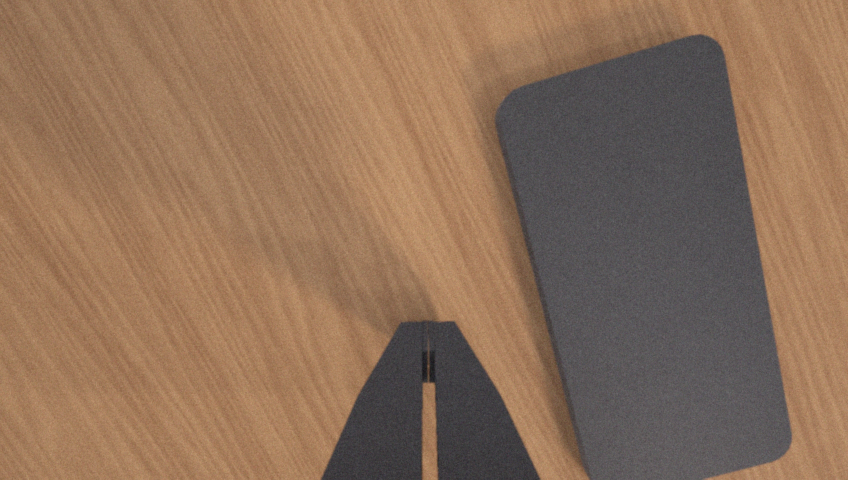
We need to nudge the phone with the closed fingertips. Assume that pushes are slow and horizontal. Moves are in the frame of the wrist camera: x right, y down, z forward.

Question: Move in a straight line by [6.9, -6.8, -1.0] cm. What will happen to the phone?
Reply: It slides, and turns clockwise by about 30° (seen from above).
